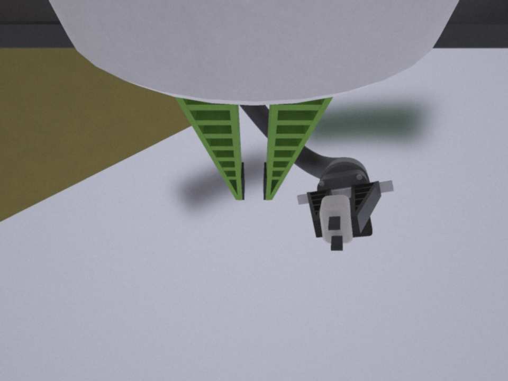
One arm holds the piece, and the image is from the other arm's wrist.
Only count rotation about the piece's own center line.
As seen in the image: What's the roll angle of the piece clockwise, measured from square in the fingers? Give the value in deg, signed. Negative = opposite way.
5
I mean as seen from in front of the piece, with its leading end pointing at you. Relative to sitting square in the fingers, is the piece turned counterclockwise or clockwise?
clockwise
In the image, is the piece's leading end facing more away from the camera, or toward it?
toward
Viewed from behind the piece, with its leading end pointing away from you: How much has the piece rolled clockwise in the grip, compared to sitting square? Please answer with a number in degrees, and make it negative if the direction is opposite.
-5
